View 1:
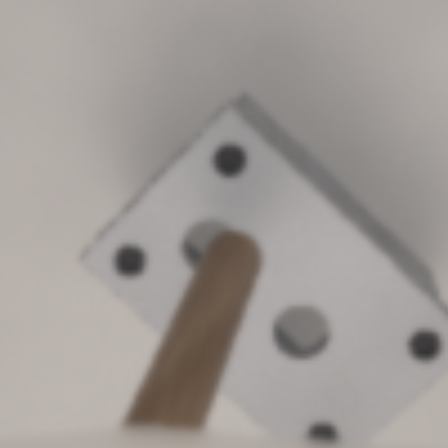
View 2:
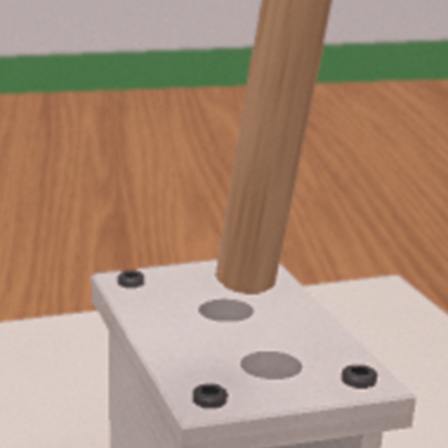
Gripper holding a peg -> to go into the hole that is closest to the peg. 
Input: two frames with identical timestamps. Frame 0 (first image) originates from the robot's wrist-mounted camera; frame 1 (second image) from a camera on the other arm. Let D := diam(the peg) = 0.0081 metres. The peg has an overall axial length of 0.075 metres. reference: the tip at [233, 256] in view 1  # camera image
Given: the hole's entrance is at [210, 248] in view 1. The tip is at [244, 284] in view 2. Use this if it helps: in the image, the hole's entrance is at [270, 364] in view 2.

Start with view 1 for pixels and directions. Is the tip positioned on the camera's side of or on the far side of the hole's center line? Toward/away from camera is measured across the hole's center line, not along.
Camera's side

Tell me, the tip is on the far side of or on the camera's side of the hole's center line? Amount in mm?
2.7 mm to the camera's side

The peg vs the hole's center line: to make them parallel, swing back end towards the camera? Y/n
Yes

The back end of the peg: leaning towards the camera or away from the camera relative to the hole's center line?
Away

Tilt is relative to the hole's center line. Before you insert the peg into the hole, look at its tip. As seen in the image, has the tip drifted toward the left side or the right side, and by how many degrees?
The right side, 4.8 degrees

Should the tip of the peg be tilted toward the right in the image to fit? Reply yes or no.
no

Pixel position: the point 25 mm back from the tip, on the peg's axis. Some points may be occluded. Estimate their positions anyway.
[206, 322]

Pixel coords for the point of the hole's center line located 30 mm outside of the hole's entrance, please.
[198, 309]

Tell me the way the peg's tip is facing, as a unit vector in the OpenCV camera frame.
[0.19, -0.42, 0.89]

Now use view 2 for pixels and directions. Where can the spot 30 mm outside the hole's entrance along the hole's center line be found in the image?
[286, 155]

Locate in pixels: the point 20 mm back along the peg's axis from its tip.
[271, 139]

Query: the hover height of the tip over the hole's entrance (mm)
12.2

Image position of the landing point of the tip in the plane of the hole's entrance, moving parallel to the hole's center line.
[239, 364]

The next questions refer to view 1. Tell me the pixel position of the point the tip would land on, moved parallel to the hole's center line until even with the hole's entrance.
[237, 234]
